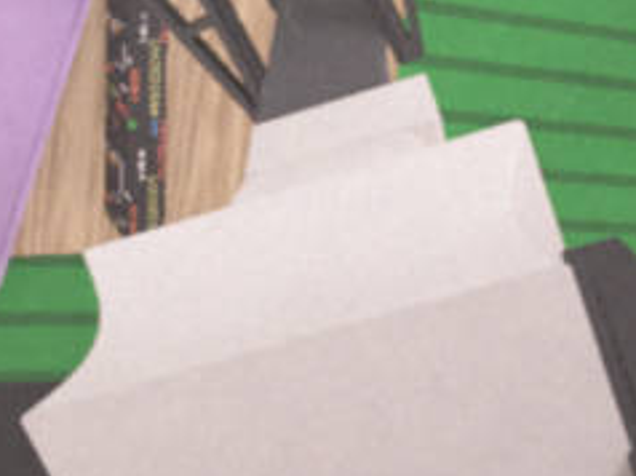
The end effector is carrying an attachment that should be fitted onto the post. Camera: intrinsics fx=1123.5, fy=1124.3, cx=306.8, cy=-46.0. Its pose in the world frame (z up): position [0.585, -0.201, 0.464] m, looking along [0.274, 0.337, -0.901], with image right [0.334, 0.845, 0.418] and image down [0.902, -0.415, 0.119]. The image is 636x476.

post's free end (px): x=323, y=108
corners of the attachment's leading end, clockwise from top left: x=251, y=126, x=424, y=72, x=442, y=121, x=271, y=173
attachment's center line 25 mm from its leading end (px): x=347, y=225
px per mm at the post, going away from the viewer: 6.2
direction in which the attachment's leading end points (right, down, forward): [0.03, -0.32, 0.95]
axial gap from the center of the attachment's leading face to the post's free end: 11.5 mm
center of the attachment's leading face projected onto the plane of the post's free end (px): x=346, y=88
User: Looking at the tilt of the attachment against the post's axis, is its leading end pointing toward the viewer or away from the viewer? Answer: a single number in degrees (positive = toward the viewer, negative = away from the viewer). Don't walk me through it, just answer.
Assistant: 1
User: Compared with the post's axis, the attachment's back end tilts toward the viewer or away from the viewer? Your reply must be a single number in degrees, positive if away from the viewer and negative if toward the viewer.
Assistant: 1
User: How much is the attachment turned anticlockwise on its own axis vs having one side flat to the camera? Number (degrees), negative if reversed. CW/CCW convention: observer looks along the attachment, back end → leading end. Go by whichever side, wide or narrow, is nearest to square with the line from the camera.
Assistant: 19
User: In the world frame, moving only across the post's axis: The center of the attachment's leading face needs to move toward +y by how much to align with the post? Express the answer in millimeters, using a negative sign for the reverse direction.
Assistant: -3.8
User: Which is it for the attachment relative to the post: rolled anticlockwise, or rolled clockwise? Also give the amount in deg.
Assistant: 0°
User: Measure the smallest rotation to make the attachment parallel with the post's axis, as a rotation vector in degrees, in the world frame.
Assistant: [0, -1, -1]
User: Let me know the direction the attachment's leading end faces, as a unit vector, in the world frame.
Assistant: [-0.02, 0.48, -0.88]
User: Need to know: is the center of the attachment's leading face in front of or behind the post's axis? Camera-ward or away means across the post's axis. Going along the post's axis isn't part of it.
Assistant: in front
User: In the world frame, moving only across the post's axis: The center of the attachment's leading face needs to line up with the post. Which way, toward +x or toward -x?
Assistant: +x
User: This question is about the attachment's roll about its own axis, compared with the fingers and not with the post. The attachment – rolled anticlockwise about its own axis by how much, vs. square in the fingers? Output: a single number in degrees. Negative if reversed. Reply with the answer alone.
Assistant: 0
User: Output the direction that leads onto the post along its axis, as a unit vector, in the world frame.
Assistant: [0.00, 0.48, -0.88]
